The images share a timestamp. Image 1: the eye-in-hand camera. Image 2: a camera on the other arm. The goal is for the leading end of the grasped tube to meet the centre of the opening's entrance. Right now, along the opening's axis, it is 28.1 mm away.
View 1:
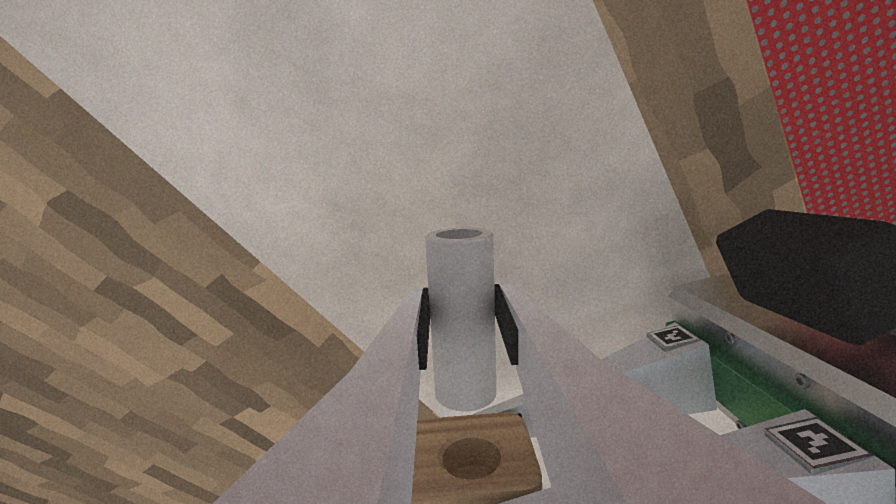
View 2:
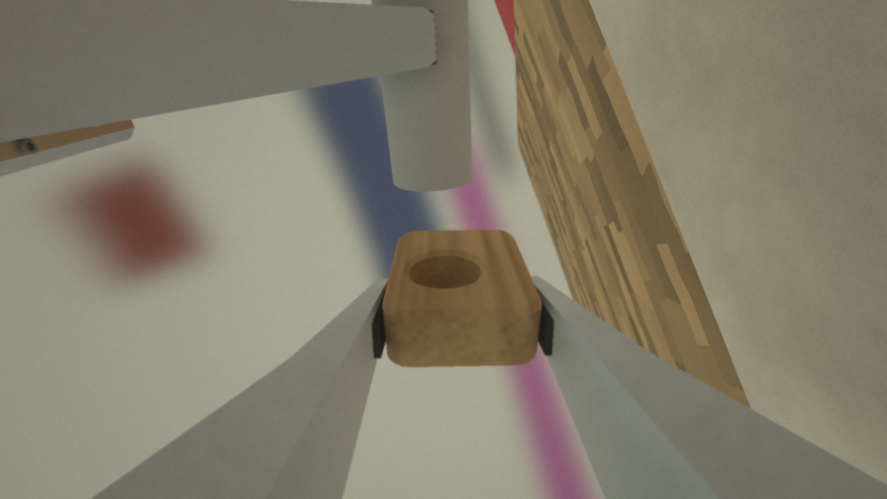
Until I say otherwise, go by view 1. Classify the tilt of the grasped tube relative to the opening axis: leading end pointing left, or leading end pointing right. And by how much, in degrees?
Left, 2°
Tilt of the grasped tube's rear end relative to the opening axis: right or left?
Right
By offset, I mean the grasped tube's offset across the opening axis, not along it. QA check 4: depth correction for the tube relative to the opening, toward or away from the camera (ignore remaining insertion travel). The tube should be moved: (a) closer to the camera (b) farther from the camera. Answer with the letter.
b
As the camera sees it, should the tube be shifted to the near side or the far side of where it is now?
the far side
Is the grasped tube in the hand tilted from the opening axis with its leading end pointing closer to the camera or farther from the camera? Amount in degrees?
Farther, 2°
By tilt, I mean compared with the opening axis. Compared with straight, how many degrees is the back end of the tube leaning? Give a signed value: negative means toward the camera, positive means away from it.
-2°
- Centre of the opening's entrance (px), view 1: (471, 453)
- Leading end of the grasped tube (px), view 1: (465, 391)
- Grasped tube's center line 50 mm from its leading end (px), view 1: (460, 258)
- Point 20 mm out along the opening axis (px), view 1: (467, 407)
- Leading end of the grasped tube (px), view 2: (432, 178)
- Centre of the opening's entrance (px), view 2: (444, 267)
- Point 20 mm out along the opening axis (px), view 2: (443, 206)
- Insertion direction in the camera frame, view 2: [0.02, 0.90, 0.43]
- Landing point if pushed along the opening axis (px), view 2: (435, 267)
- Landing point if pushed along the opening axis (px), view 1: (470, 459)
